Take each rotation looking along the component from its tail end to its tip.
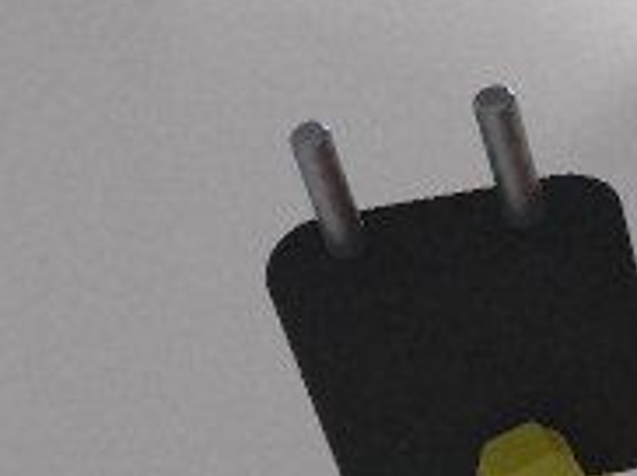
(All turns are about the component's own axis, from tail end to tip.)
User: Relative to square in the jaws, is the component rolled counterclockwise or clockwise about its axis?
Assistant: counterclockwise
